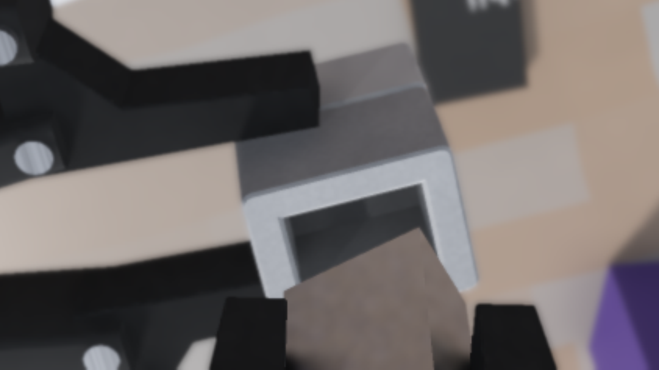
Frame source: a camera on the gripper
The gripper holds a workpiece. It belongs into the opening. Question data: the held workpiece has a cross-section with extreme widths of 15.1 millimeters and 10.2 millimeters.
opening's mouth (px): (363, 244)
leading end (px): (375, 295)
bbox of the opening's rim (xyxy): [283, 184, 440, 302]
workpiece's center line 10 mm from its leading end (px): (378, 359)
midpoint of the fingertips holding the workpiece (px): (378, 347)
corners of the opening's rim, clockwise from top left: (283, 220), (422, 184), (440, 267), (305, 302)
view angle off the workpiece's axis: 36 deg
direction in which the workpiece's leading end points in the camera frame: [-0.02, -0.39, 0.92]
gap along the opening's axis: 24.9 mm
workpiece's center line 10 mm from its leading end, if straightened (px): (390, 356)
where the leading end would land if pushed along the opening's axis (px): (344, 170)
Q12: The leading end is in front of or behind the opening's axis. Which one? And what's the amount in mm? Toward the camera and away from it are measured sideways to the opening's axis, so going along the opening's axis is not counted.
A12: in front, 10.2 mm
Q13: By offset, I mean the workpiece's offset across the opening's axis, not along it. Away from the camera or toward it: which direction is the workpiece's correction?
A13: Away from the camera.
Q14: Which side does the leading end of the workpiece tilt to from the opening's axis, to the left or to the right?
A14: right
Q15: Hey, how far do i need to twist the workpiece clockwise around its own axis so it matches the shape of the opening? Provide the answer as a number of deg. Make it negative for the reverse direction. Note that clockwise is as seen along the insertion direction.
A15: 17
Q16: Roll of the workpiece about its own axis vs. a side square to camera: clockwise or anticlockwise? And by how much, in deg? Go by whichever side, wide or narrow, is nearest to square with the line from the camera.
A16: anticlockwise, 26 deg
